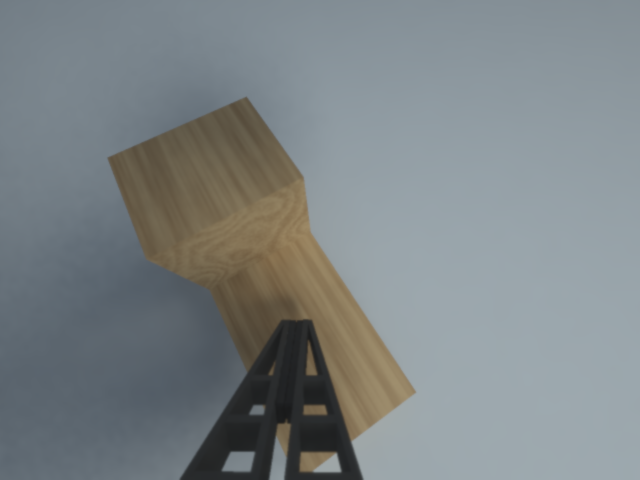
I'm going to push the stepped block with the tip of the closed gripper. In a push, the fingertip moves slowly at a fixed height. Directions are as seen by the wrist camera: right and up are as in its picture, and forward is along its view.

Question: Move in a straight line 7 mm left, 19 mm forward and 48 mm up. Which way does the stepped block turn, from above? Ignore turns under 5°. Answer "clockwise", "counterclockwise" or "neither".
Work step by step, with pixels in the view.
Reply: The push goes from (297, 327) to (284, 202).
In the view, it goes mostly up.
The center of mass is at (253, 247). Projected to the push's height, it's at (251, 243).
The push's line passes right of the center of mass.
Pushing up, right of the center of mass, turns it counterclockwise.
Answer: counterclockwise

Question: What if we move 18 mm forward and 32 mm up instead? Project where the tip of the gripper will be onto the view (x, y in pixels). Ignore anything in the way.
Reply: (300, 238)

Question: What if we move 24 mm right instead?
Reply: (364, 327)

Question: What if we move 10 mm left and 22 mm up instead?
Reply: (268, 266)
